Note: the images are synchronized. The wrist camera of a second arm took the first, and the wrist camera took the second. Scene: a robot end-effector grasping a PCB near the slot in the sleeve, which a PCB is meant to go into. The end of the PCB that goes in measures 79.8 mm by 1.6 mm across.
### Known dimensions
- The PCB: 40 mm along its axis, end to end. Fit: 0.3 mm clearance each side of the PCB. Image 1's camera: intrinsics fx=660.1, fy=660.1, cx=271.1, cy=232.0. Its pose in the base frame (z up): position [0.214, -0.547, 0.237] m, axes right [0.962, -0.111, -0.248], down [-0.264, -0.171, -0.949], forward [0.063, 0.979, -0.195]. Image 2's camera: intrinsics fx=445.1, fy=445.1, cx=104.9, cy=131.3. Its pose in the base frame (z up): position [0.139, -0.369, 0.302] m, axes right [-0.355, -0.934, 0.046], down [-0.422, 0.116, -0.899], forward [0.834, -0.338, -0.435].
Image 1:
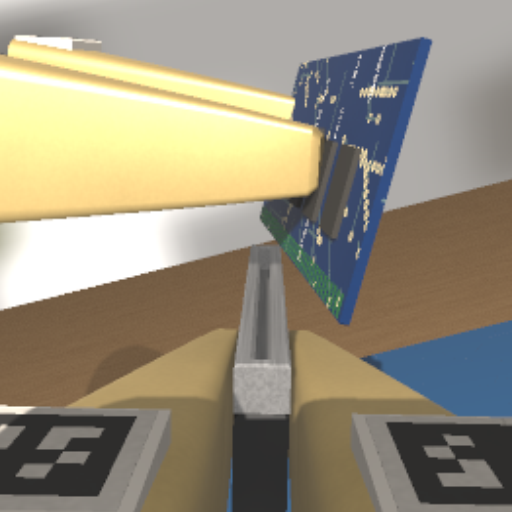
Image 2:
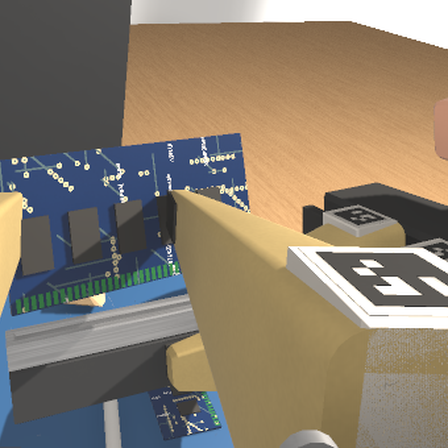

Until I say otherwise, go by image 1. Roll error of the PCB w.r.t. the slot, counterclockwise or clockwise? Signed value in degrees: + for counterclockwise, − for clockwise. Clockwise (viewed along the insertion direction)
9.1
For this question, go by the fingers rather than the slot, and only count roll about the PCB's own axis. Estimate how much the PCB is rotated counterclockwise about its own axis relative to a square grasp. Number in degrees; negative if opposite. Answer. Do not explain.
22.1
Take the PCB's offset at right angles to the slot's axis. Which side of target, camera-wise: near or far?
Far.
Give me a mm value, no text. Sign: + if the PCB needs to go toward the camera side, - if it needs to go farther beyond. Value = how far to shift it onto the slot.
1.6
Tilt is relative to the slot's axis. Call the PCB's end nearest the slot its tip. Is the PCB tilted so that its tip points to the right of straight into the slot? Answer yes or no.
no
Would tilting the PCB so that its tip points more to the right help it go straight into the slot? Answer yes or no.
yes
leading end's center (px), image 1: x=291, y=257
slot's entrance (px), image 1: x=264, y=285
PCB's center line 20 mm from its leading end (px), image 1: x=317, y=159
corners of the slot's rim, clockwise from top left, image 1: x=261, y=247, x=269, y=247, x=270, y=354, x=255, y=354
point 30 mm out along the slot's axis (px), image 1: x=268, y=132
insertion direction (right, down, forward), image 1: [-0.03, 0.99, 0.17]
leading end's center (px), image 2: x=146, y=281
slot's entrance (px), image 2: x=158, y=307
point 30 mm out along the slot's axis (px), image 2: x=155, y=208
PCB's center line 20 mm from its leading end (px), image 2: x=139, y=213
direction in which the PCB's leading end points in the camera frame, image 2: [0.11, 0.99, -0.03]
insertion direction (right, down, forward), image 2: [0.05, 0.98, 0.19]
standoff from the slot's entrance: 5.5 mm
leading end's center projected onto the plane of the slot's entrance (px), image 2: x=147, y=298
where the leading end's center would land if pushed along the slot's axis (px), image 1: x=290, y=284
